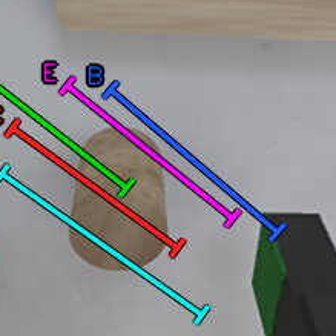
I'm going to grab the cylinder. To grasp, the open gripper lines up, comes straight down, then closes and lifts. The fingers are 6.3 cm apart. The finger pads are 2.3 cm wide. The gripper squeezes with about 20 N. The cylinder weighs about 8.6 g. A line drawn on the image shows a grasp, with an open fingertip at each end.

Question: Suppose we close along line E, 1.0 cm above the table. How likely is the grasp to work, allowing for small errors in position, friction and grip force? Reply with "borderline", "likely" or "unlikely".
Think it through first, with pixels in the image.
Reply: Open fingertips: (67, 85) and (232, 218)
Way in: clear.
The fingers overlap it by 2.1 cm from their tips.
Width at the pads: 2.3 cm
Once gripped, the pads press on it about 10° from head-on.
Weight: about 8.6 g
Center of mass: (119, 194), 0.8 cm horizontally from the middle of where it's gripped
The pads can hold that.
Answer: likely
